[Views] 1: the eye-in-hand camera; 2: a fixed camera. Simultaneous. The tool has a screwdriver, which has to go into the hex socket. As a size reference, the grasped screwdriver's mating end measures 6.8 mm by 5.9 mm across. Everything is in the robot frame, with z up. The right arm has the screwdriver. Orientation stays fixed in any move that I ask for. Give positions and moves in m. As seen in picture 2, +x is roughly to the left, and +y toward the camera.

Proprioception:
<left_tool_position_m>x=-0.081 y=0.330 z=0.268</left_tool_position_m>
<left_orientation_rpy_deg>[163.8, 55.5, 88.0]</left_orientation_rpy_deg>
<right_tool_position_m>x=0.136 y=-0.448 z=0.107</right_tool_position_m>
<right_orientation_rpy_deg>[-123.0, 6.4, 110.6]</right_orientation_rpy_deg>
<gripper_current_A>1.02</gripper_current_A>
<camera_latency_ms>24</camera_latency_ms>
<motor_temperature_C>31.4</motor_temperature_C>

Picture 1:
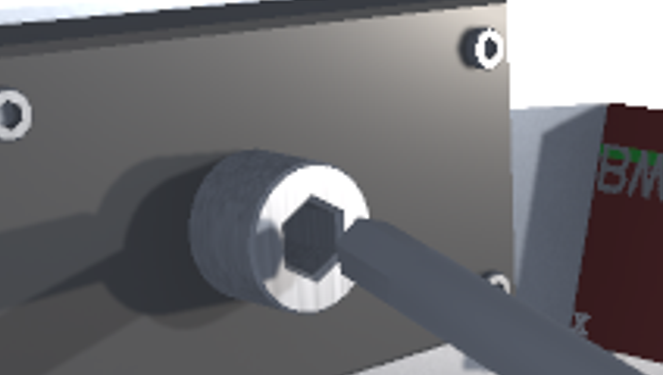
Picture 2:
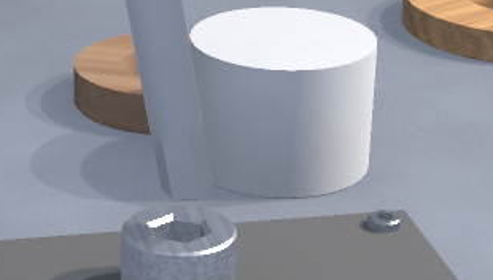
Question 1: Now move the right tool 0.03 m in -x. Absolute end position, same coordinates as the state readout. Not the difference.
x=0.106 y=-0.448 z=0.107
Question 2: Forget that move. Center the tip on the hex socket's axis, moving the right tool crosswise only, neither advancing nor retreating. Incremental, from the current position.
x=0.001 y=0.000 z=0.000
